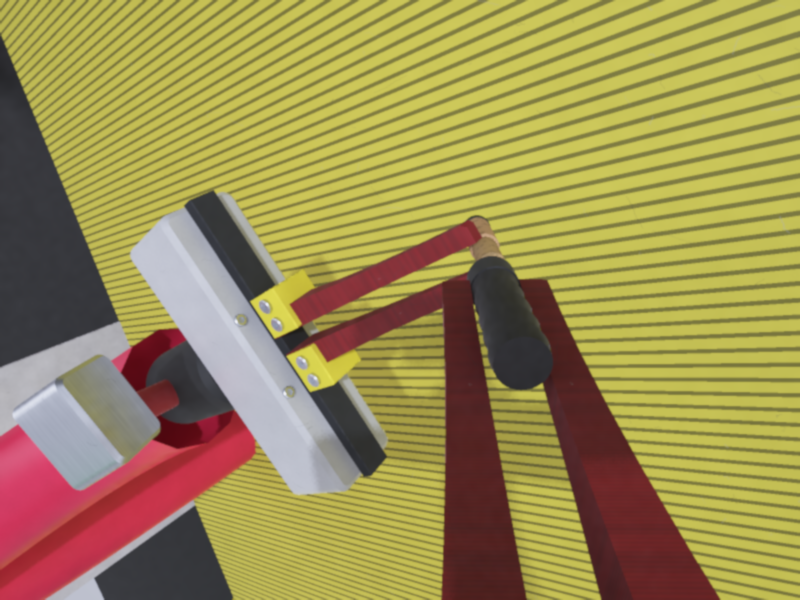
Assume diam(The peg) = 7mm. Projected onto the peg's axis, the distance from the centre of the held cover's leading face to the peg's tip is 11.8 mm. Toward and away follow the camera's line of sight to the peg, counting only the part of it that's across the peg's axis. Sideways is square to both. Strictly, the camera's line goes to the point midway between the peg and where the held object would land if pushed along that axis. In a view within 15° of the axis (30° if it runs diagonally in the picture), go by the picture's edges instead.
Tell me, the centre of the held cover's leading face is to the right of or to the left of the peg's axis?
left
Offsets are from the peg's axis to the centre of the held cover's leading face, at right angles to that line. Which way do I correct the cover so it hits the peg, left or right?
right
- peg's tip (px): [492, 265]
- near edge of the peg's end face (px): [487, 253]
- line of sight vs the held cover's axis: 20 degrees
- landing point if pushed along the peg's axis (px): [485, 264]
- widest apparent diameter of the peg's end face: 28 px
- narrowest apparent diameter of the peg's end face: 26 px
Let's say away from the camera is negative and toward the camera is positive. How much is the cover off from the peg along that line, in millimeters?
+0.9 mm
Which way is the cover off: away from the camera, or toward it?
toward
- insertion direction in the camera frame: [0.03, -0.34, 0.94]
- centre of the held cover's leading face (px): [490, 278]
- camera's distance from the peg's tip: 14.5 cm
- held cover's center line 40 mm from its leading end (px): [518, 352]
